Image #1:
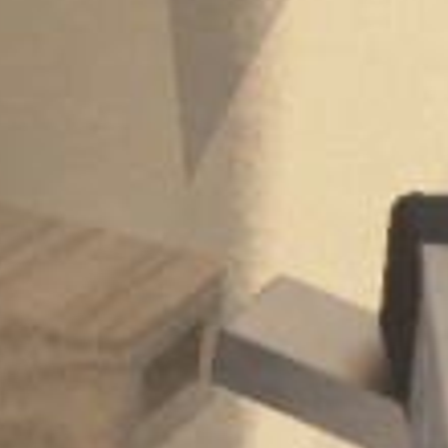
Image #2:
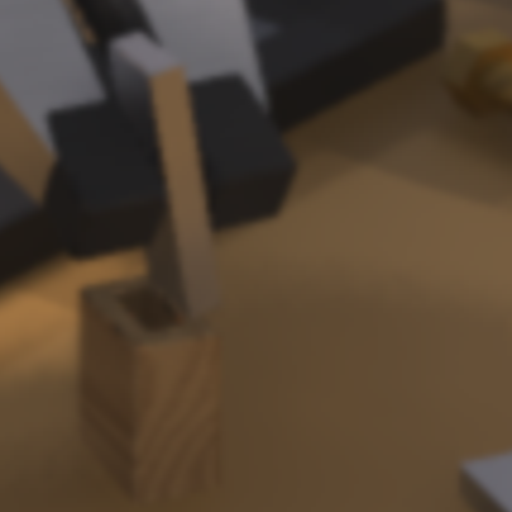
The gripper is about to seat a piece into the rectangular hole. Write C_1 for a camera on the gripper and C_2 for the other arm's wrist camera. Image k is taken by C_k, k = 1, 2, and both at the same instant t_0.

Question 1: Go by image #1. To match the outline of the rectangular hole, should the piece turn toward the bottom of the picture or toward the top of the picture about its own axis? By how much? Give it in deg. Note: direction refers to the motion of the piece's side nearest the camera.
2.9° up
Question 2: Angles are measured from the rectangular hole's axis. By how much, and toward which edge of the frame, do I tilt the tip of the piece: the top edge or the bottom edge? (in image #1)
8.0° toward the bottom edge
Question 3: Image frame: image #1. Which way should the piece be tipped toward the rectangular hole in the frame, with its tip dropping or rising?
dropping
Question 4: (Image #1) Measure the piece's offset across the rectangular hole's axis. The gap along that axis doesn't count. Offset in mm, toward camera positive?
-2.0 mm
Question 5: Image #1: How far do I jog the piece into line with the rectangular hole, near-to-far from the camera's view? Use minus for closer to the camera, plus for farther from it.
-2.0 mm
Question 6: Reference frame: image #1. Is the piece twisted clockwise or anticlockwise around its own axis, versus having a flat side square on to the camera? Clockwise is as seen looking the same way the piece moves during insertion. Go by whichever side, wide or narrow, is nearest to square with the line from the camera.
Anticlockwise
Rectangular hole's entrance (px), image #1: (174, 373)
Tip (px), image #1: (242, 324)
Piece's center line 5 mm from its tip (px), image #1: (320, 358)
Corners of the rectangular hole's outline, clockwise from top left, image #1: (145, 369), (208, 316), (202, 376), (139, 431)
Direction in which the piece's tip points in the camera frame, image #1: [-0.86, -0.34, 0.38]
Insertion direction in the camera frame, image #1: [-0.88, -0.19, 0.43]
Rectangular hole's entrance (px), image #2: (148, 307)
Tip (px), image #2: (185, 295)
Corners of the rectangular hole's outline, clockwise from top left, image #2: (112, 292), (146, 285), (184, 323), (149, 331)
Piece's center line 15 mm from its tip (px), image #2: (163, 164)
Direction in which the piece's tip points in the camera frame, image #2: [0.17, 0.92, 0.35]
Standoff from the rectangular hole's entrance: 2.5 mm
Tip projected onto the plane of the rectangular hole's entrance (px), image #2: (185, 318)
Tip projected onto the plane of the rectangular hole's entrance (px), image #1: (202, 313)
